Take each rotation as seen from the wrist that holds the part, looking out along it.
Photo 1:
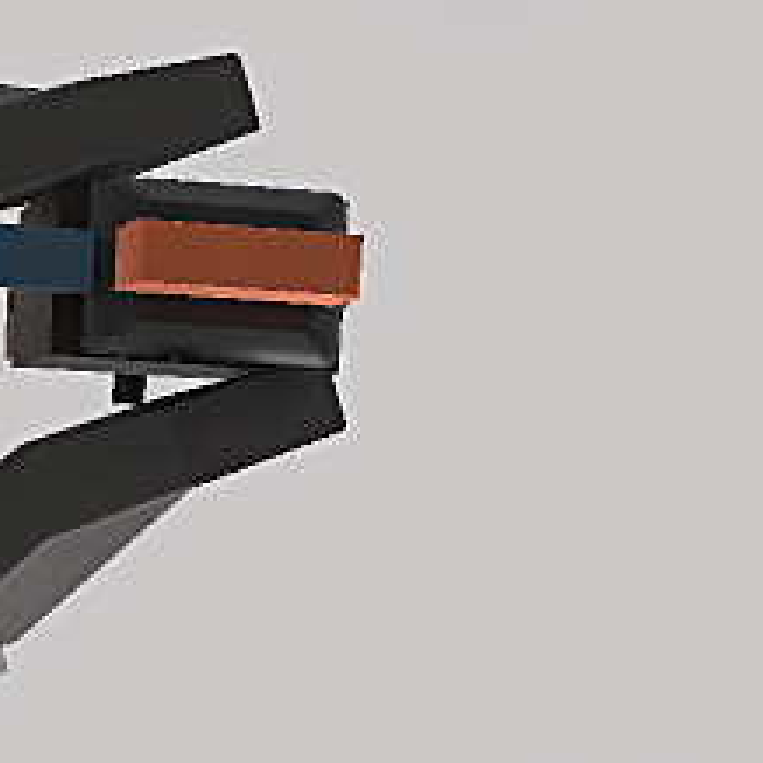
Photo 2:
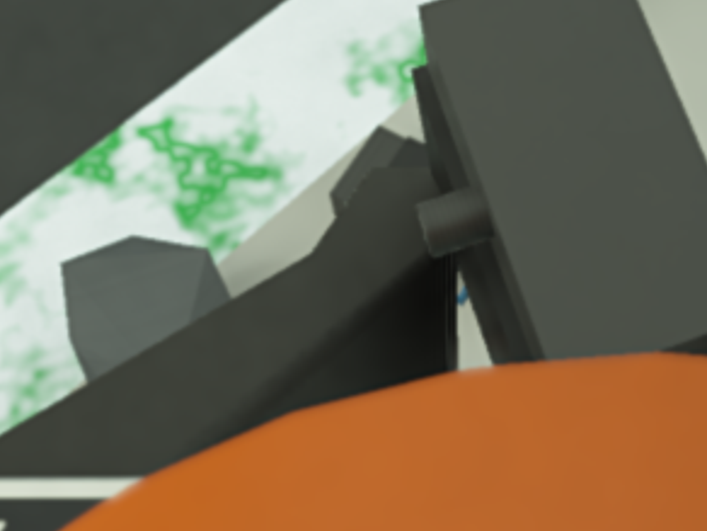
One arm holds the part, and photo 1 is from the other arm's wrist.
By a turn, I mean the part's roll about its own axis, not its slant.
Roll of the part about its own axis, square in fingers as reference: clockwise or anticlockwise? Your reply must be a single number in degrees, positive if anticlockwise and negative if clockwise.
20

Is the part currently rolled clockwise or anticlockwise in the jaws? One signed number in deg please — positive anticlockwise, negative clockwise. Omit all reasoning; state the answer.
20
